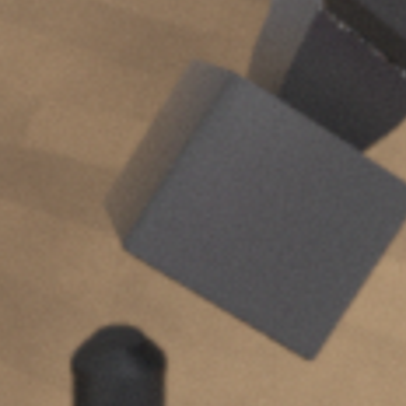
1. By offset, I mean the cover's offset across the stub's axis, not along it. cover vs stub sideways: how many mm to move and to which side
7.3 mm, left
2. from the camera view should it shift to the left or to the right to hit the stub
to the left
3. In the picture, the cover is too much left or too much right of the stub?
Too much right
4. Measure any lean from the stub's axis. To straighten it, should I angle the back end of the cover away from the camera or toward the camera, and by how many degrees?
Toward the camera, 4 degrees
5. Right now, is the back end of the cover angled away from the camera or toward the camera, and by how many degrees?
Away from the camera, 4 degrees
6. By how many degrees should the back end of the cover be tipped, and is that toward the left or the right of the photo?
32°, toward the left.
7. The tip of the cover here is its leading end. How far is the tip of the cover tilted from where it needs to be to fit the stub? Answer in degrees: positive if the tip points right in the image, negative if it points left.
-32°
